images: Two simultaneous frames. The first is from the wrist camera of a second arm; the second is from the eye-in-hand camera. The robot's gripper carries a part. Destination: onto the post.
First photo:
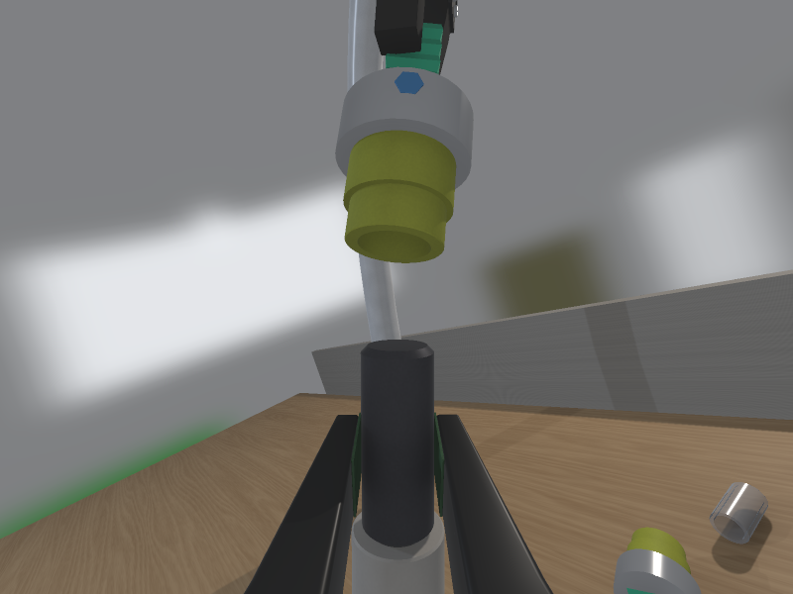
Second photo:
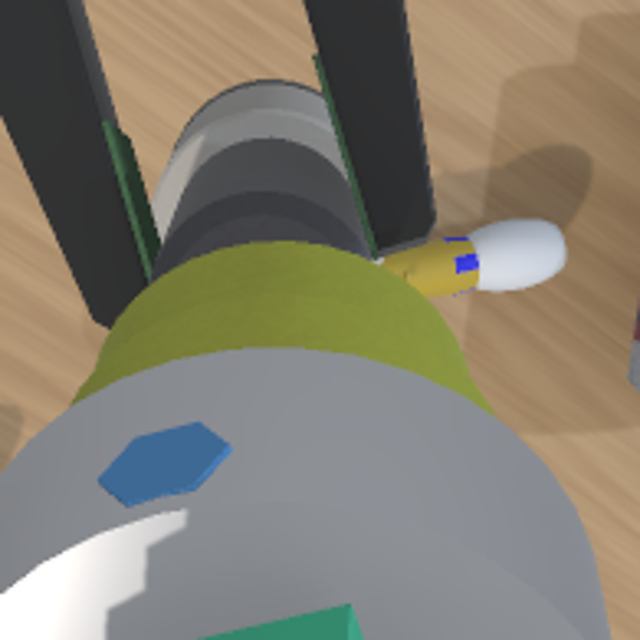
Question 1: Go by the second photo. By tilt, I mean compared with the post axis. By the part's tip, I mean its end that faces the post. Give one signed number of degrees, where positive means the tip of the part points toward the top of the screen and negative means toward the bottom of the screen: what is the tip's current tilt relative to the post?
19
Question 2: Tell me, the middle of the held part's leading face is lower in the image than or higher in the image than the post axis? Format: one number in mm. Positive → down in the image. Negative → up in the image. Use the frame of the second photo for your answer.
2.7
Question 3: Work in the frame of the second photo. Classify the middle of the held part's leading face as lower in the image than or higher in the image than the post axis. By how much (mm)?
lower, 2.7 mm
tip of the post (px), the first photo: (397, 344)
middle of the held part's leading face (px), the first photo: (394, 246)
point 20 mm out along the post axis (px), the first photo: (397, 279)
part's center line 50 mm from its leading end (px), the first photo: (408, 111)
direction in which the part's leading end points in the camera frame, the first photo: [-0.10, 0.96, -0.26]
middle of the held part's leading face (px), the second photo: (280, 411)
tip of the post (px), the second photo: (262, 312)
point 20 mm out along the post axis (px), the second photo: (260, 353)
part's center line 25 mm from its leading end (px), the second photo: (277, 598)
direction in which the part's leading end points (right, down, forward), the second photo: [0.06, -0.50, 0.87]
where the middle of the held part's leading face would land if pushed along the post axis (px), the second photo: (281, 340)
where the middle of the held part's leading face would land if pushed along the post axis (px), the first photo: (394, 342)
